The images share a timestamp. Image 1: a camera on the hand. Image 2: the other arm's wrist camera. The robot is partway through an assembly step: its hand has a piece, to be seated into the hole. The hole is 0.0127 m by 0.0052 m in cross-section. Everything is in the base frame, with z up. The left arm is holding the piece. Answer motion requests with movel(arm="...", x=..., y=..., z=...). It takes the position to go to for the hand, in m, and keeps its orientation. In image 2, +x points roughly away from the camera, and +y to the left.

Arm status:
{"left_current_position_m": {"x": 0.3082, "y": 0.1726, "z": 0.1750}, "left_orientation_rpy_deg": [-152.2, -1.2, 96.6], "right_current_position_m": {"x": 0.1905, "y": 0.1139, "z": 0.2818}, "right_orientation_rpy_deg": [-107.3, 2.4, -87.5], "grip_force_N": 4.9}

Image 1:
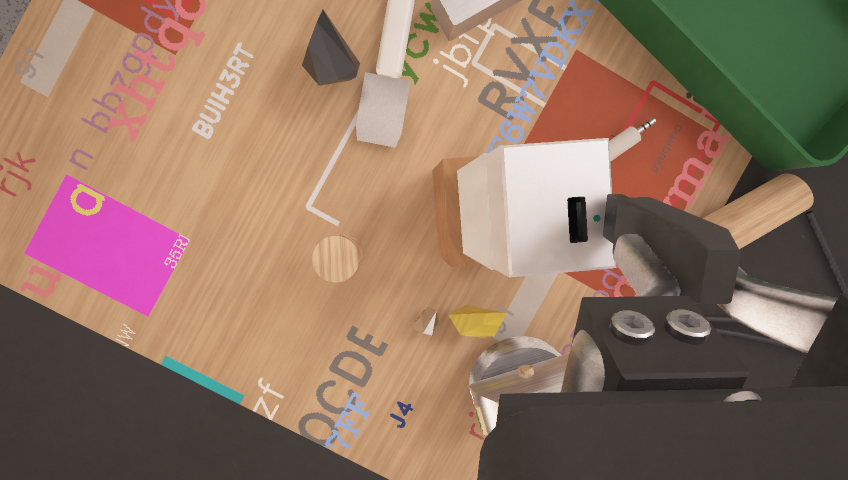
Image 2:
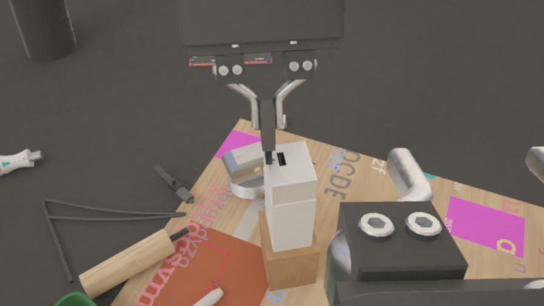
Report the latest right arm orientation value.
[-107.3, 2.4, -87.5]
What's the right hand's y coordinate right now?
0.1139 m
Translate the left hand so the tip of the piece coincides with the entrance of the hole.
movel(arm="left", x=0.3103, y=0.1637, z=0.1733)
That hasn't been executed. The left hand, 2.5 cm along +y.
movel(arm="left", x=0.3082, y=0.1976, z=0.1750)
